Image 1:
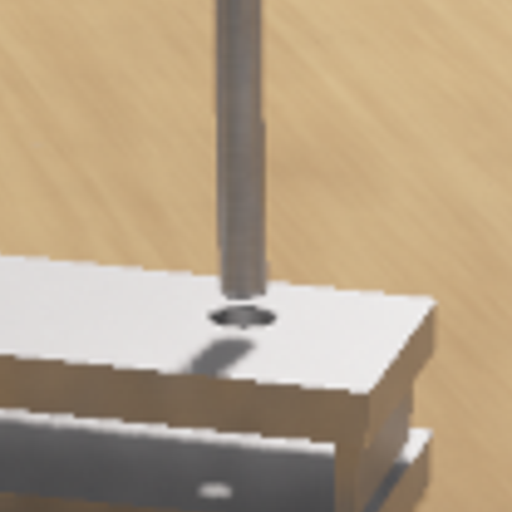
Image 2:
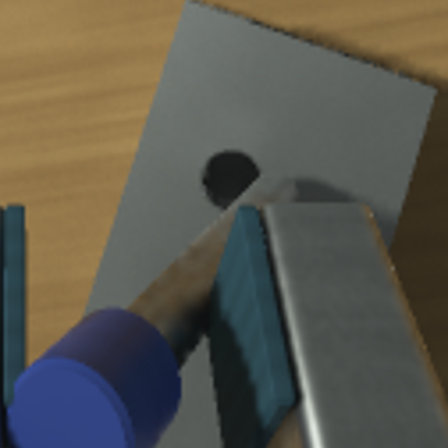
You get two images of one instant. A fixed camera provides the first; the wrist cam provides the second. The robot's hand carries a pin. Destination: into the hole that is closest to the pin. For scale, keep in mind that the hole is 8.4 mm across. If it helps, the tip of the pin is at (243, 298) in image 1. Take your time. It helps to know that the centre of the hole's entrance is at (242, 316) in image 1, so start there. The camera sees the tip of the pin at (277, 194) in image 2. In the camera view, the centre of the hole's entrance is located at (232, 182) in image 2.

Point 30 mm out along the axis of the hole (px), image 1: (245, 98)
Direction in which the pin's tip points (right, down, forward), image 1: [0.00, 1.00, 0.07]
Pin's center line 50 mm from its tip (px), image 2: (170, 317)
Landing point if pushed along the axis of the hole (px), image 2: (274, 186)
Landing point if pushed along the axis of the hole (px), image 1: (242, 331)
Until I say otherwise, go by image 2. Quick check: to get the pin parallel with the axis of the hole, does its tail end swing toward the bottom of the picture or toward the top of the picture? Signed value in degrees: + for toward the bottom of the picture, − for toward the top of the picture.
-0.7
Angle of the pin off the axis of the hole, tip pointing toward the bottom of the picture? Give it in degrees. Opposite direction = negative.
-0.7
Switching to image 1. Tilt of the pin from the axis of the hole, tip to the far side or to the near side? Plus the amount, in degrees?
Near side, 15.4°
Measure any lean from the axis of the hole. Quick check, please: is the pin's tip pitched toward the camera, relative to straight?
Yes
